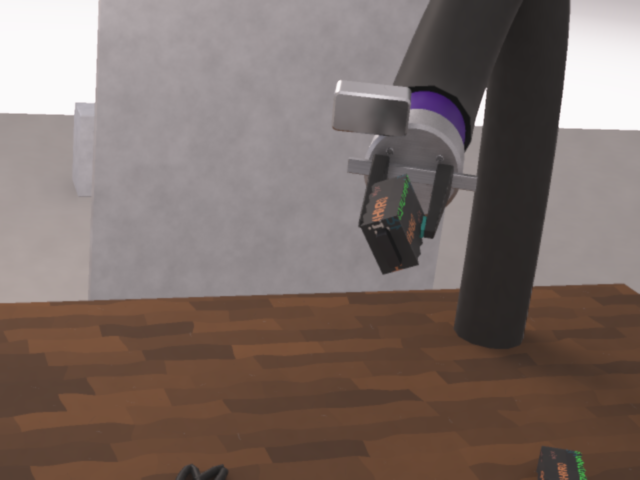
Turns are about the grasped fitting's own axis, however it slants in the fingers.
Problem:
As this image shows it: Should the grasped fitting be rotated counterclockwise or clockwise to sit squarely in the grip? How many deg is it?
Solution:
Clockwise, 28°
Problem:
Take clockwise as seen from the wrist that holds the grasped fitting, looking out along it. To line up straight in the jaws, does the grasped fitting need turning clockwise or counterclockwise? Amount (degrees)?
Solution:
Counterclockwise, 28°
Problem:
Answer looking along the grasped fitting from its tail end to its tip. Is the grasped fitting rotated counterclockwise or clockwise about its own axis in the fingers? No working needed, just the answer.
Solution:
Clockwise
